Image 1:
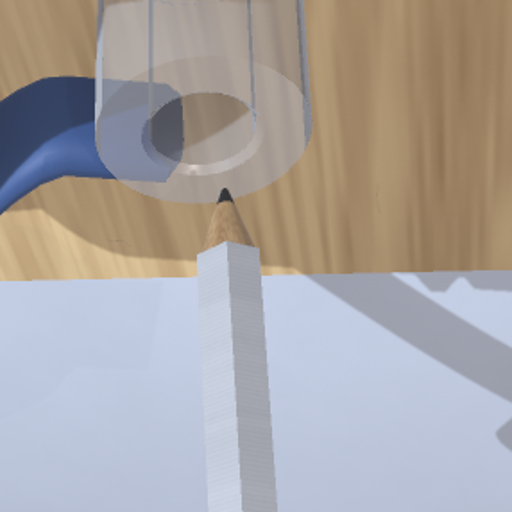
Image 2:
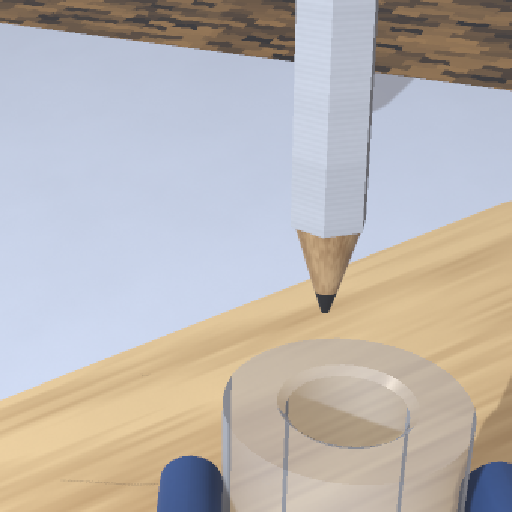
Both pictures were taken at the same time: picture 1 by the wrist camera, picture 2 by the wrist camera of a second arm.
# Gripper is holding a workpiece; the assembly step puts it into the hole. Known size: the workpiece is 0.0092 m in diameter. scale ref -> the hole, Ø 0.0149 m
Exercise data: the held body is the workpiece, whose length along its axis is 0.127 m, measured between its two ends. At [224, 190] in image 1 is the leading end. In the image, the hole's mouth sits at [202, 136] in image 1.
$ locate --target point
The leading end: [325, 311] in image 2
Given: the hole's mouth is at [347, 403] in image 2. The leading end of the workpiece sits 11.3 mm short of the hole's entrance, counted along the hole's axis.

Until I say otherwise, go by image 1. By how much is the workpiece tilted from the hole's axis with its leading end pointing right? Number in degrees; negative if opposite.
-1
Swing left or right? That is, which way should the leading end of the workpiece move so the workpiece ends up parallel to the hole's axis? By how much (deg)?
right, 1°
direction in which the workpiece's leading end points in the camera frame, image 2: [0.01, 0.91, 0.40]
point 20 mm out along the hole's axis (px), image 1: [205, 257]
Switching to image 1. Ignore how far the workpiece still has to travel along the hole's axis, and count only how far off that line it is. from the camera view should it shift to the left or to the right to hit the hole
to the left
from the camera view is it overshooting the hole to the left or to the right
to the right
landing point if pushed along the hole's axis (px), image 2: [320, 392]
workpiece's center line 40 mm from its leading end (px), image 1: [240, 462]
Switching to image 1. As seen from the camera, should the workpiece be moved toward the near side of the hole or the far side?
far
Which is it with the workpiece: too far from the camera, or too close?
Too close to the camera, 2.5 mm.
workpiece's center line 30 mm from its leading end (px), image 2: [335, 57]
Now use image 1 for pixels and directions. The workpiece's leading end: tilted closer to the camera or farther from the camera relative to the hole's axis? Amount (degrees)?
0°
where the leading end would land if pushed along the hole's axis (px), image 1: [222, 122]
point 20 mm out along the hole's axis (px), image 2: [358, 252]
